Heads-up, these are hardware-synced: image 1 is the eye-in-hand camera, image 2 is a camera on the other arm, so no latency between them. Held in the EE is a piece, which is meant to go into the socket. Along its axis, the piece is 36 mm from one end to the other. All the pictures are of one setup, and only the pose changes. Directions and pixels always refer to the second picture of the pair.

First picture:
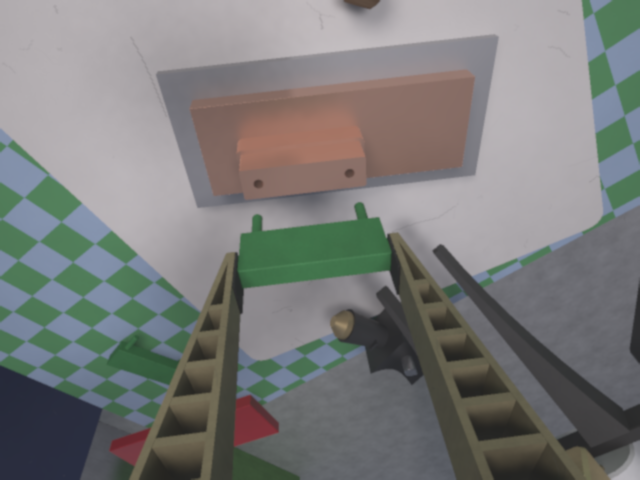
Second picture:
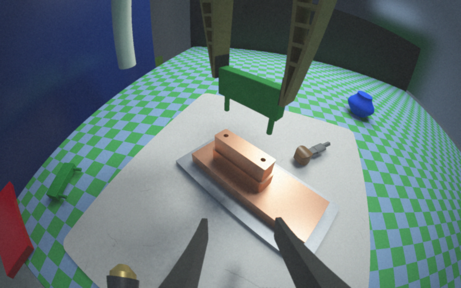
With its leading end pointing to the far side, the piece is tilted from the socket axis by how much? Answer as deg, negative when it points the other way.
0
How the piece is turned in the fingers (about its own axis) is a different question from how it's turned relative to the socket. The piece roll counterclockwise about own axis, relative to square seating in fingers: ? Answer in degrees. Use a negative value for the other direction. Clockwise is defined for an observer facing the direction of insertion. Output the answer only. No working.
0
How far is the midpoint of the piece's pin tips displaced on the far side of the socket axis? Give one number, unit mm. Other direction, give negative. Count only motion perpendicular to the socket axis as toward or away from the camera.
0
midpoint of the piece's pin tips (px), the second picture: (246, 121)
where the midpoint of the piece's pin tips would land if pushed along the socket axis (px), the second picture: (243, 146)

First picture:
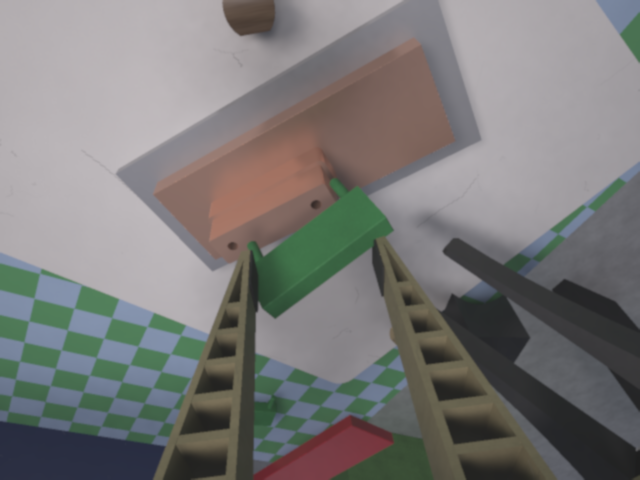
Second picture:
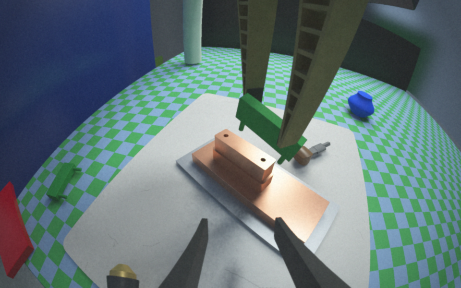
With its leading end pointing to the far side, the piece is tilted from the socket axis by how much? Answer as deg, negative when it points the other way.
16
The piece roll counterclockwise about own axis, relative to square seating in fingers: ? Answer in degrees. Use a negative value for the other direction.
25
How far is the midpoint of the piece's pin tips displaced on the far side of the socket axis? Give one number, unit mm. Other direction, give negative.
-2
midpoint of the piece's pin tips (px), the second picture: (259, 145)
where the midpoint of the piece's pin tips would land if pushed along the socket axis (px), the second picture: (258, 151)

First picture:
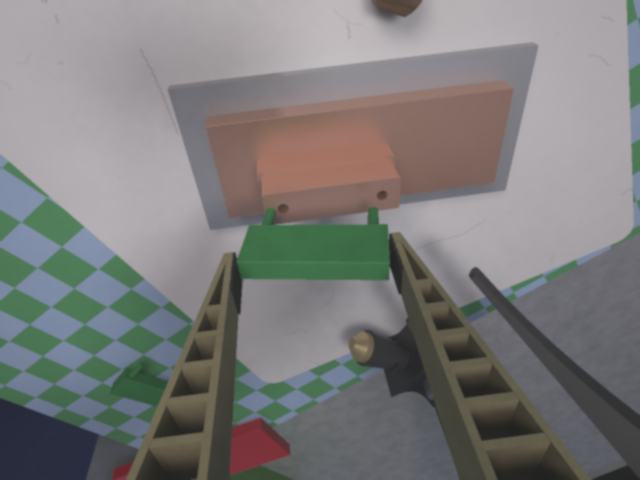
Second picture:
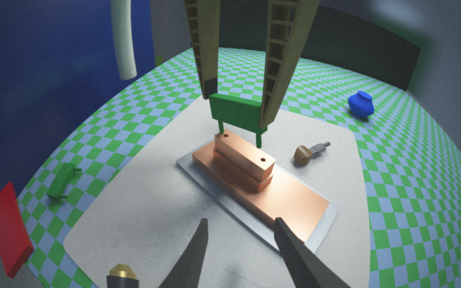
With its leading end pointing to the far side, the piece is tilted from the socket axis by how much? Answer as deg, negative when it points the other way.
-8
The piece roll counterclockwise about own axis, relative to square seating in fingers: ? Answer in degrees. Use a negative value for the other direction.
0
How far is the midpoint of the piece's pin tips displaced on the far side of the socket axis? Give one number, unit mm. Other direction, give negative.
3
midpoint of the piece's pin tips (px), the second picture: (239, 139)
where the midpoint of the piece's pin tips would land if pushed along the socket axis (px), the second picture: (238, 143)

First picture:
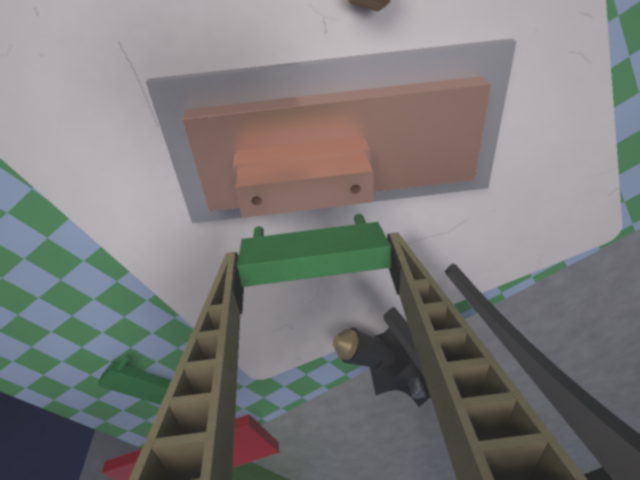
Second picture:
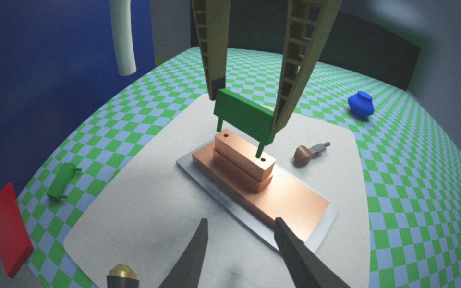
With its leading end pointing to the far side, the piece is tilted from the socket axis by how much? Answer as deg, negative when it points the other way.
-9
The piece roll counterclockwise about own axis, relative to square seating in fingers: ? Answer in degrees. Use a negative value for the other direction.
0
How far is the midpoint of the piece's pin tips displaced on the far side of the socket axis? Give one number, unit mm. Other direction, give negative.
-7
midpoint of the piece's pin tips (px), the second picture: (236, 143)
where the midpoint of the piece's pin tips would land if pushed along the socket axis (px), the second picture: (236, 151)
